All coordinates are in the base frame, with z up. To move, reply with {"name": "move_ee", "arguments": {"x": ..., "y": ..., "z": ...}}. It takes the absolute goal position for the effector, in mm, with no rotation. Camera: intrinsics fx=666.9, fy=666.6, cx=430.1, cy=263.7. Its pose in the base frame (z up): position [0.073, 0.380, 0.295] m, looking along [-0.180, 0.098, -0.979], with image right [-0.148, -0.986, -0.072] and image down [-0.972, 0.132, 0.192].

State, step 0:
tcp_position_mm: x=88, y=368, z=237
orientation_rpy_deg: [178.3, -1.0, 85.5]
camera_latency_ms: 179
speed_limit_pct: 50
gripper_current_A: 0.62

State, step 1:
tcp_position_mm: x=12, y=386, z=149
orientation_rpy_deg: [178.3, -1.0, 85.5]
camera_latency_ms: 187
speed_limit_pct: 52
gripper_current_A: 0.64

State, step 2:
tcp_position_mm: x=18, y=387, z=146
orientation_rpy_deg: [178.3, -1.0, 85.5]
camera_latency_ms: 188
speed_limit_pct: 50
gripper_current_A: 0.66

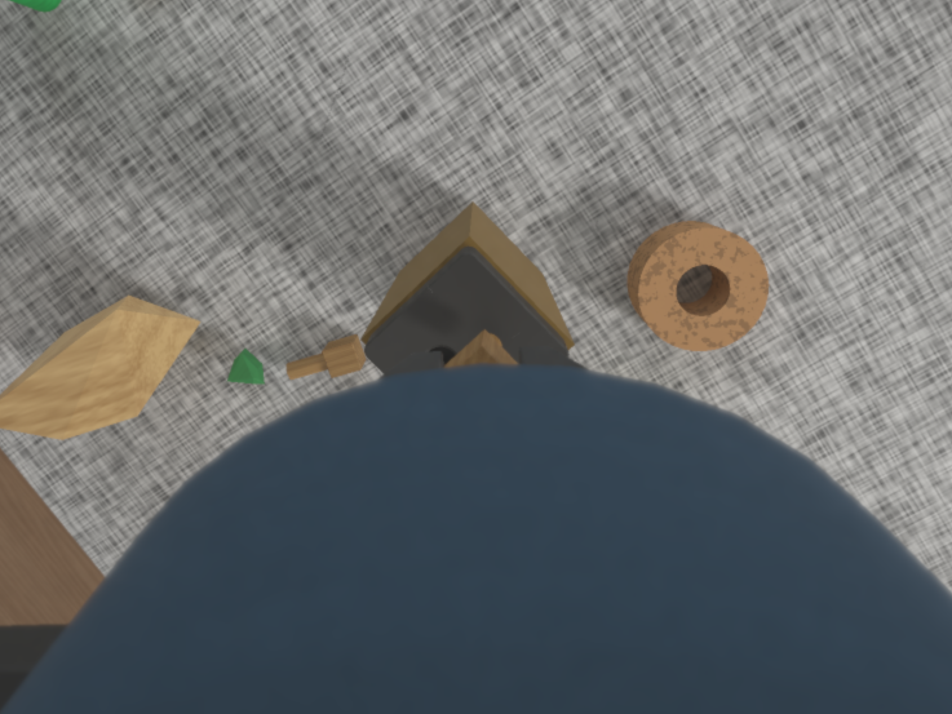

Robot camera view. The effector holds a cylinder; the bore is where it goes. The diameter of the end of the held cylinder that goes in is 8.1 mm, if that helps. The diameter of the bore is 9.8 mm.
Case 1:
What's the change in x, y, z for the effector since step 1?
x=6, y=1, z=-3
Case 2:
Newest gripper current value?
0.66 A
